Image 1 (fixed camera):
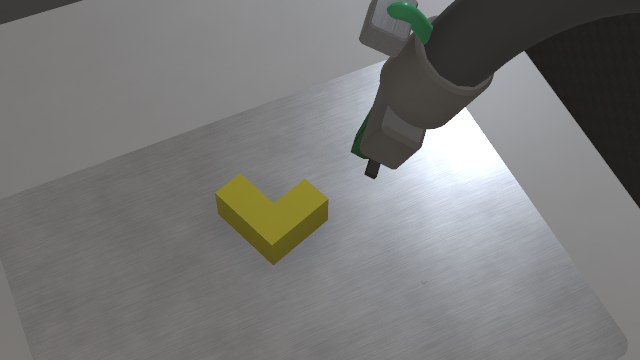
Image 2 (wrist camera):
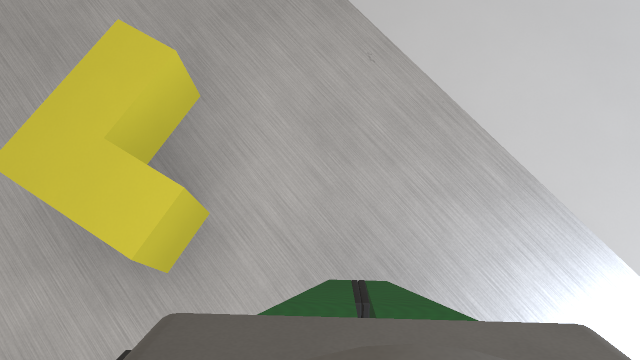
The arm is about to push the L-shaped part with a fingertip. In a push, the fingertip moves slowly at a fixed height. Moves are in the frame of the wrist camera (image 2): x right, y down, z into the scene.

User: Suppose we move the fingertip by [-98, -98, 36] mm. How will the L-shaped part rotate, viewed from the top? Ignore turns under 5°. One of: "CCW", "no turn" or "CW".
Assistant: CCW
